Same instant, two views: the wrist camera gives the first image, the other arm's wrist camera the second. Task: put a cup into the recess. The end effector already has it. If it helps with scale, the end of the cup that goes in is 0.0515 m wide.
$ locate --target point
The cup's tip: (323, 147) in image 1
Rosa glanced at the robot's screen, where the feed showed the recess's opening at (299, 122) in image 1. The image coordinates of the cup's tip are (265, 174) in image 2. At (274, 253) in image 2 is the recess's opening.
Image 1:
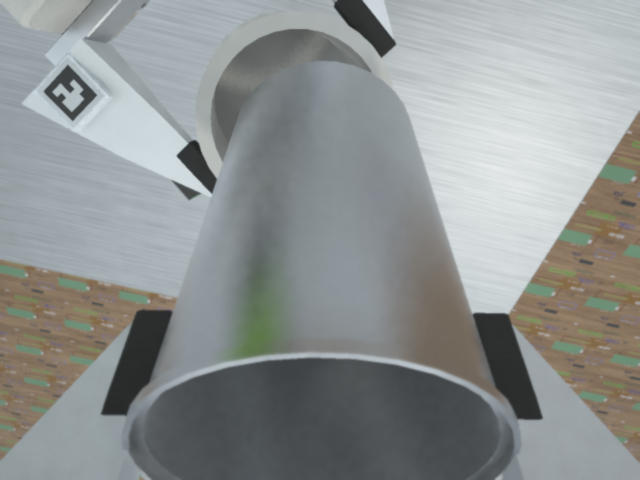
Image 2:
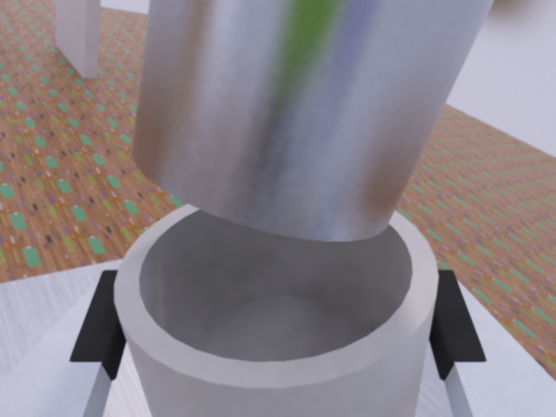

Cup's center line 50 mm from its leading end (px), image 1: (322, 274)
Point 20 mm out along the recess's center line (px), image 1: (308, 137)
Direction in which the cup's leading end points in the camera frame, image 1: [0.01, -0.68, 0.73]
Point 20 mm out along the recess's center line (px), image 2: (268, 164)
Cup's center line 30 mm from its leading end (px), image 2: (311, 17)
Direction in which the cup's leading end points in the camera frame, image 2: [-0.28, 0.89, 0.37]
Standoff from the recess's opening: 14.8 mm
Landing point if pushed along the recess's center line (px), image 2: (270, 235)
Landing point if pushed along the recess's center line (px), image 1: (315, 136)
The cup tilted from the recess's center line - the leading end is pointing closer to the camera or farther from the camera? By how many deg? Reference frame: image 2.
Closer, 7 deg
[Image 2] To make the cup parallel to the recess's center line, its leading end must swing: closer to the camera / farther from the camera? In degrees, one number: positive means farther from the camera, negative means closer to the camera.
7
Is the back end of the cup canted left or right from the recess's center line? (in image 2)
Right
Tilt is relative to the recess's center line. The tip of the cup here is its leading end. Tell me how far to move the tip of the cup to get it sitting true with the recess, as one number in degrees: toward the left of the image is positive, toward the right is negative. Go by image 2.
-20°
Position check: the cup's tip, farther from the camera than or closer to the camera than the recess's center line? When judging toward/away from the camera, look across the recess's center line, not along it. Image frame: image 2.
Farther
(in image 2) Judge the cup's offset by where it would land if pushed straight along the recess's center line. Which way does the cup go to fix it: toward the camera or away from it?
Toward the camera, 6.7 mm.
